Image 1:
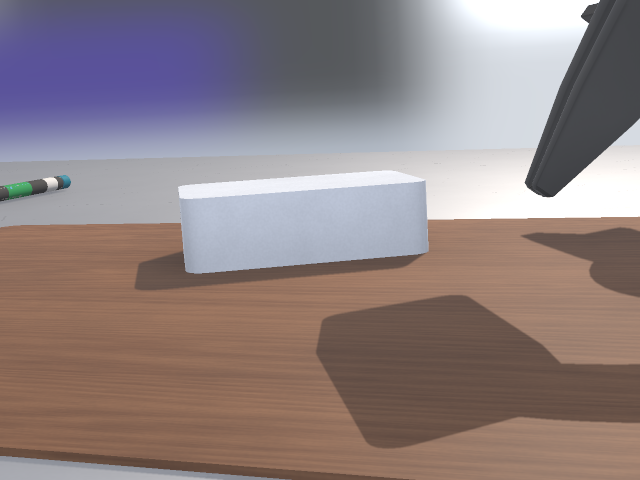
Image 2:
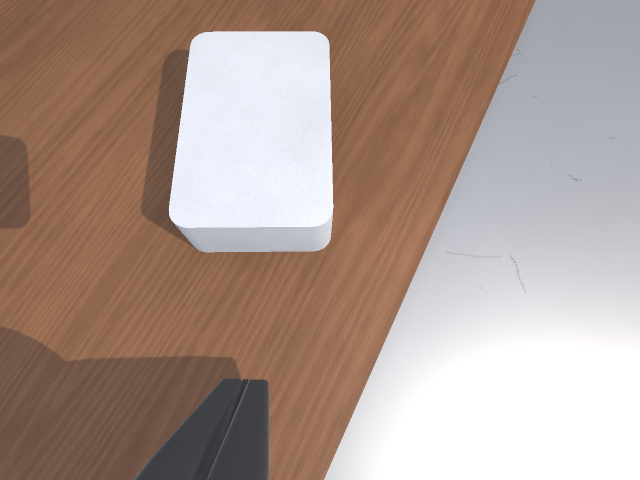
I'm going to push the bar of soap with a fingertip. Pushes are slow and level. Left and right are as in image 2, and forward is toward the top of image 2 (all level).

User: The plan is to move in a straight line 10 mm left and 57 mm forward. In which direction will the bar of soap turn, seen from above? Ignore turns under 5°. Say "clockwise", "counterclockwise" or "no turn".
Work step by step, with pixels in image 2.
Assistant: The push goes from [246, 388] to [227, 204].
In image 2, it goes mostly up.
The center of mass is at [260, 139]. Projected to the push's height, it's at [259, 135].
The push's line passes left of the center of mass.
Pushing up, left of the center of mass, turns it clockwise.
Answer: clockwise

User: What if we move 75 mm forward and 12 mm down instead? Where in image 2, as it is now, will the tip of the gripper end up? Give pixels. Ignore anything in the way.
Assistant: [263, 175]

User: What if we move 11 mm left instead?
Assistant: [205, 388]
